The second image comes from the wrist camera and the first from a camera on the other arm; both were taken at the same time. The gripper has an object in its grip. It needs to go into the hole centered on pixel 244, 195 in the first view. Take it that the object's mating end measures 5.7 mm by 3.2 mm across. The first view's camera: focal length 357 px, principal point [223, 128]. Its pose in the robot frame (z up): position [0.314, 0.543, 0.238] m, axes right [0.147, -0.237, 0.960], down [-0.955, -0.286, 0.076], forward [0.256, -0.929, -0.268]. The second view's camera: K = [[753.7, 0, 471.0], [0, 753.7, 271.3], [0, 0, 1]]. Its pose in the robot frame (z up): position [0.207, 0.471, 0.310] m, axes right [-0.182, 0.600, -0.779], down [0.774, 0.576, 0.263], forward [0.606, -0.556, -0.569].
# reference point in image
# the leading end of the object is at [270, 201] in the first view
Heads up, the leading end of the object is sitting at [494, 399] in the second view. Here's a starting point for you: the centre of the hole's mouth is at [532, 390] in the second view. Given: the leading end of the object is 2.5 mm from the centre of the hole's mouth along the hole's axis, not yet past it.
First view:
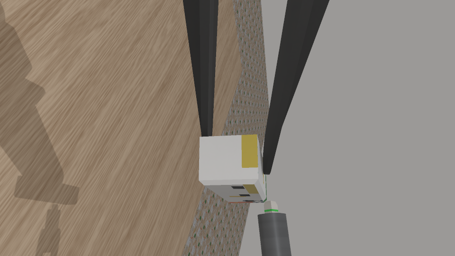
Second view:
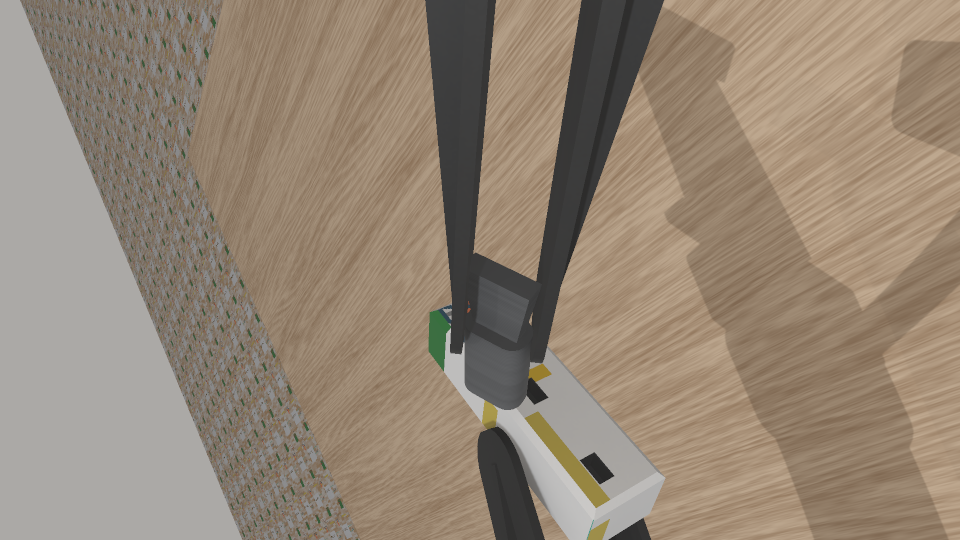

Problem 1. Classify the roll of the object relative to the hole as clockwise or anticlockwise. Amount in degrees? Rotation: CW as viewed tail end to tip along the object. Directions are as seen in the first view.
Anticlockwise, 24 degrees
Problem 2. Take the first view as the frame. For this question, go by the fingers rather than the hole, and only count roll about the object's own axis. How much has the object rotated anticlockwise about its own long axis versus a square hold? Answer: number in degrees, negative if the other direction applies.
-28
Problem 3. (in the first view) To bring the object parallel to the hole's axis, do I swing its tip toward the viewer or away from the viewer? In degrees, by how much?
Toward, 2 degrees
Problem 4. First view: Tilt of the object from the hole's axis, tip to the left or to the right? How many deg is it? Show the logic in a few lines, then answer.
Tip at [270, 201]
10 mm back along its center line: [273, 227]
If it were straight, that would be at [271, 227]
The difference has a component of 2.2 px to the right
At about 2.62 px/mm, that's 2.2 / 2.62 = 0.8 mm
Its tail end leans asin(0.8 / 10) = 5° that way, so its tip points to the left
=> Left, 5 degrees
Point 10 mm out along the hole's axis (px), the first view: [245, 221]
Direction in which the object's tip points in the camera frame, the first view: [-0.08, -0.94, 0.34]
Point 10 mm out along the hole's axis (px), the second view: [538, 361]
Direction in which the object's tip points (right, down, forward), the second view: [-0.01, 0.68, 0.74]
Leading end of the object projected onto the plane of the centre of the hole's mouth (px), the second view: [493, 406]
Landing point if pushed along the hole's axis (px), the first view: [270, 195]
